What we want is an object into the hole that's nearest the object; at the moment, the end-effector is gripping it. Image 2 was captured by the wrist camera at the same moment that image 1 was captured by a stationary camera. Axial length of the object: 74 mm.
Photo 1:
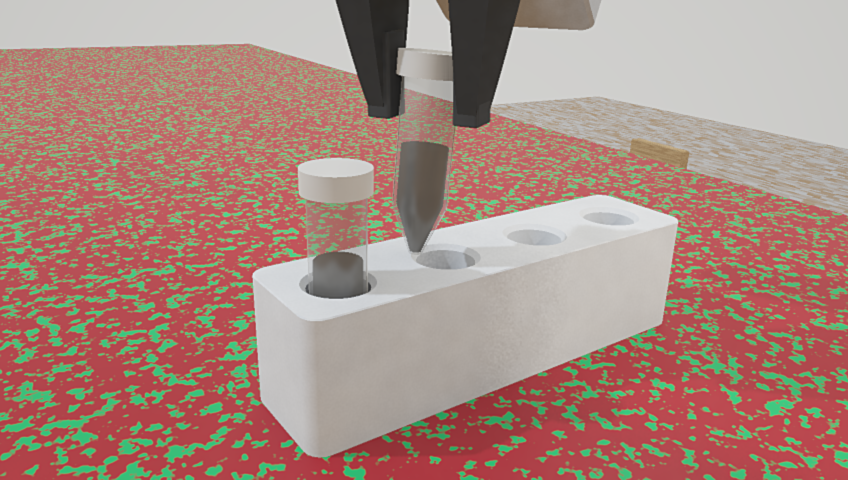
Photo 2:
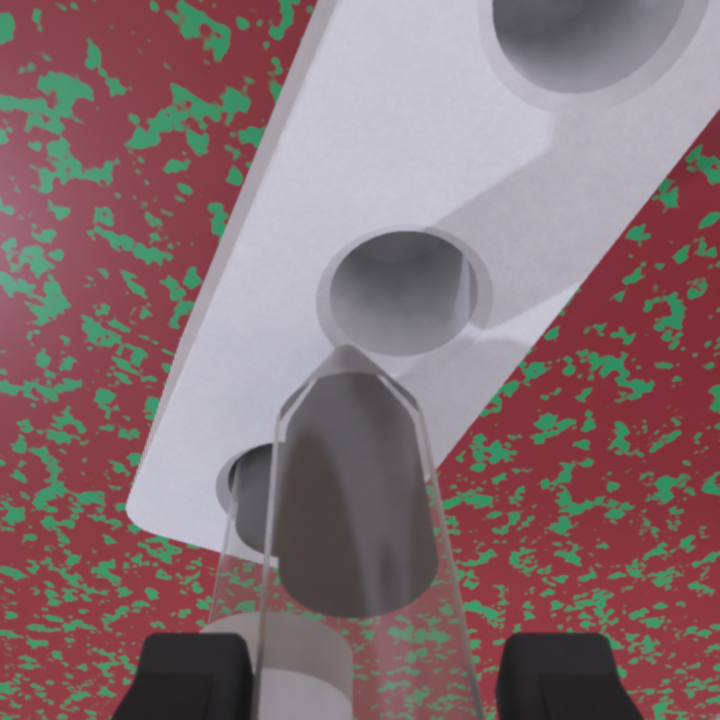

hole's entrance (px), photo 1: [445, 256]
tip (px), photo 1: [415, 252]
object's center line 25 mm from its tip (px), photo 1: [421, 188]
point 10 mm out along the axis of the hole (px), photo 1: [446, 231]
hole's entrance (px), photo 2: [404, 304]
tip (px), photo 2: [346, 358]
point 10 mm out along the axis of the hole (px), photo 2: [408, 344]
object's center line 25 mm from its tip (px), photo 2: [352, 467]
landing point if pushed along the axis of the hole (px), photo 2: [346, 349]
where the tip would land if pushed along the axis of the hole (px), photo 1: [414, 258]
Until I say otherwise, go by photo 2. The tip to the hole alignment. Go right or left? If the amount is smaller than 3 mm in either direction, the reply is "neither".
right
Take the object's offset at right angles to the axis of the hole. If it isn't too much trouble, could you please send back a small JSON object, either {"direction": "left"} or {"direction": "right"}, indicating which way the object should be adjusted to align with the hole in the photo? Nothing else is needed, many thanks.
{"direction": "right"}
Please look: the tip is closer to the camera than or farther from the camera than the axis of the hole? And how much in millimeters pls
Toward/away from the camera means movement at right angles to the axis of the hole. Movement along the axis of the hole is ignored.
8 mm farther
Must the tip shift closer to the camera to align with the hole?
yes
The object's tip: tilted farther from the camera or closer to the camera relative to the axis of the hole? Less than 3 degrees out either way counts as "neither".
farther
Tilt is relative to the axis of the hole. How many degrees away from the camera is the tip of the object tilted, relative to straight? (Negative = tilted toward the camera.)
4°
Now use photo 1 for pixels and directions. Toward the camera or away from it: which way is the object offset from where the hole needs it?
Toward
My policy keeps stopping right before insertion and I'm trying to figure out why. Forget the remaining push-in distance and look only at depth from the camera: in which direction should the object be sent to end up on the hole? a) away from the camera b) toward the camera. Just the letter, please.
a
